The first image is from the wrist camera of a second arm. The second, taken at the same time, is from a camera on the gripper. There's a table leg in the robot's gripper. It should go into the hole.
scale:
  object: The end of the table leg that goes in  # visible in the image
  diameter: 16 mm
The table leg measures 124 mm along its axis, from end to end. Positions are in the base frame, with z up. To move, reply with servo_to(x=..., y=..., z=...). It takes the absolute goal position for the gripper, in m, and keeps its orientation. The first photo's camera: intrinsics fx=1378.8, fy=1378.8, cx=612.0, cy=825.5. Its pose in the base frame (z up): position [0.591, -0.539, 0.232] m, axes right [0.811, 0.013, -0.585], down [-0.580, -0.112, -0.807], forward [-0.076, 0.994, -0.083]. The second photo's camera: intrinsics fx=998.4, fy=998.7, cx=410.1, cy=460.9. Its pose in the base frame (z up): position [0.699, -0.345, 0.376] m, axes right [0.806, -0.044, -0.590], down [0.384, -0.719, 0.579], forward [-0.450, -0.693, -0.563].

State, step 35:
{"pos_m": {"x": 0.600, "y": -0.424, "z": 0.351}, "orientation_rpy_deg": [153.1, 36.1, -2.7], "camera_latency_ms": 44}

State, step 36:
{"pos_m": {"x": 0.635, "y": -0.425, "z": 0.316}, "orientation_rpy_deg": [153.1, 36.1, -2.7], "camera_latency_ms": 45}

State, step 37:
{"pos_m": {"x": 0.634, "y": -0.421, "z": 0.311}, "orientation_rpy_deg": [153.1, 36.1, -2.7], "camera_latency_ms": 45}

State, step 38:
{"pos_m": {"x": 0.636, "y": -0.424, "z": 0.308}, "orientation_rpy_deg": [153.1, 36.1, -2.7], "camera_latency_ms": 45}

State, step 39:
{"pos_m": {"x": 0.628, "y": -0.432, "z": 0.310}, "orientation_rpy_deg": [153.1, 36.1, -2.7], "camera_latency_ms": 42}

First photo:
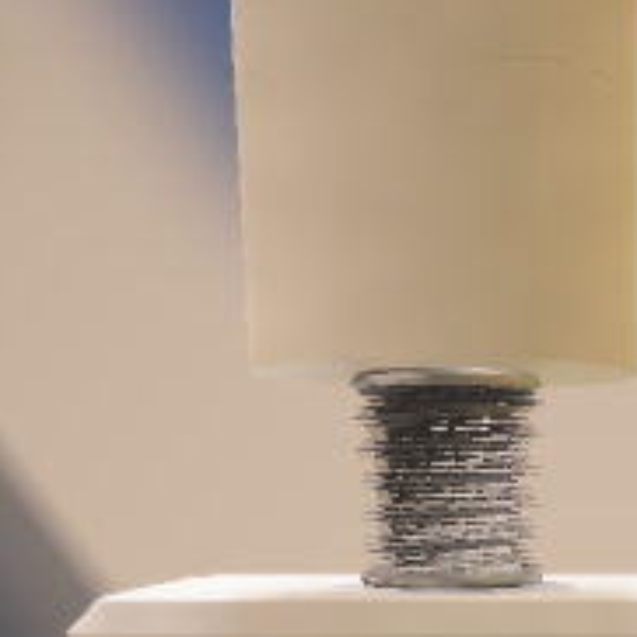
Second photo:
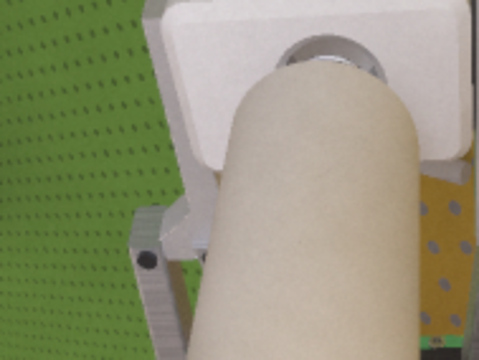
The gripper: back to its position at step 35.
servo_to(x=0.600, y=-0.424, z=0.351)
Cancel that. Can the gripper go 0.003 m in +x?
servo_to(x=0.631, y=-0.432, z=0.310)
